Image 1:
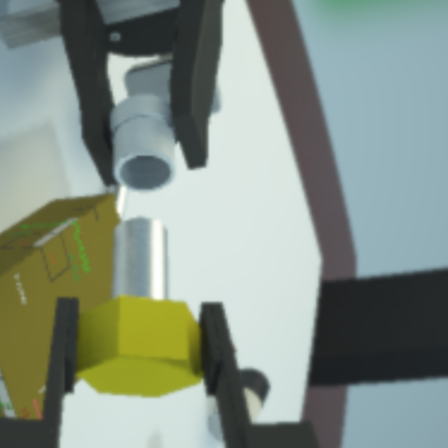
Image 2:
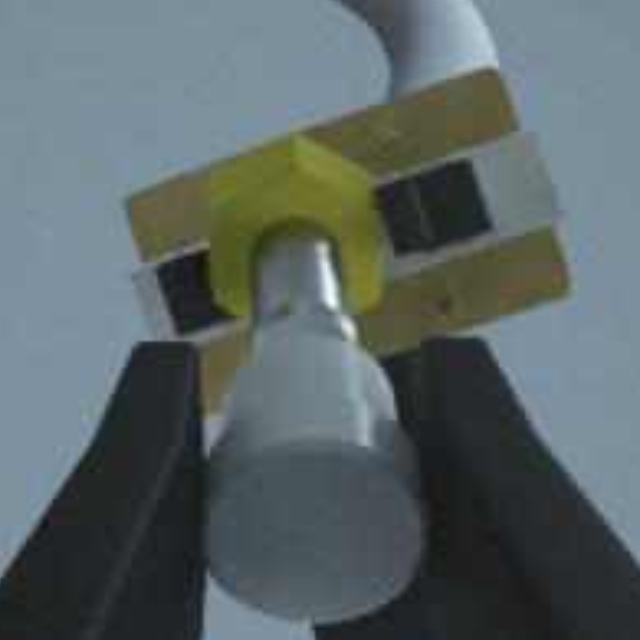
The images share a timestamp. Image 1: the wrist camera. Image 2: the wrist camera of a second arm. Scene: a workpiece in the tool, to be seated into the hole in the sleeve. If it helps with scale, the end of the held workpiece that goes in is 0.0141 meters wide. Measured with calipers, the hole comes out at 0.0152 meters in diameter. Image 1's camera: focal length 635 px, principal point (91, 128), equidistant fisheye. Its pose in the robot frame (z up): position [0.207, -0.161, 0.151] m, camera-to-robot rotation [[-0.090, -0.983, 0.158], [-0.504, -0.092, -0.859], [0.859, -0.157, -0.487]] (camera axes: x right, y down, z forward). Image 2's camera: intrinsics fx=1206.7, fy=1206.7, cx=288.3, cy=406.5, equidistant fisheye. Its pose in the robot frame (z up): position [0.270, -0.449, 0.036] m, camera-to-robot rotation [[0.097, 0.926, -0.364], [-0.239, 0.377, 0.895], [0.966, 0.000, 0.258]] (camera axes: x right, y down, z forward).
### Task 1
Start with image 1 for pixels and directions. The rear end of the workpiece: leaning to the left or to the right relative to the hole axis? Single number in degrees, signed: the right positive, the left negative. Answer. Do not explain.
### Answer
-1
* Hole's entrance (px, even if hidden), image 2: (308, 408)
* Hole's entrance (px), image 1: (145, 172)
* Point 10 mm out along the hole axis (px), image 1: (145, 198)
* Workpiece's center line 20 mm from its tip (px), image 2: (298, 279)
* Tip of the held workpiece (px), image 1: (140, 229)
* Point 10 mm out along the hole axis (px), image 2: (306, 364)

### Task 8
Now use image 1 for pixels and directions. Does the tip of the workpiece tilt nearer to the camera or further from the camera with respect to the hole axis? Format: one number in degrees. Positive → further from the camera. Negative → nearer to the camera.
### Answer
-4
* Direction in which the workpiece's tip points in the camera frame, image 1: [0.05, -0.74, 0.67]
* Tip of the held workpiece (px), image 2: (305, 351)
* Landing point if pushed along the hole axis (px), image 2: (310, 462)
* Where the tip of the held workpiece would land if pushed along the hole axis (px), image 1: (139, 156)

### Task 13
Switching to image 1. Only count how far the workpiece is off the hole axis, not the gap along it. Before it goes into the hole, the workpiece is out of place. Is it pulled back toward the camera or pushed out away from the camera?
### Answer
Pulled back

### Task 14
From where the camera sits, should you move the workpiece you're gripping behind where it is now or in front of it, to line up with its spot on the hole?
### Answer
Behind
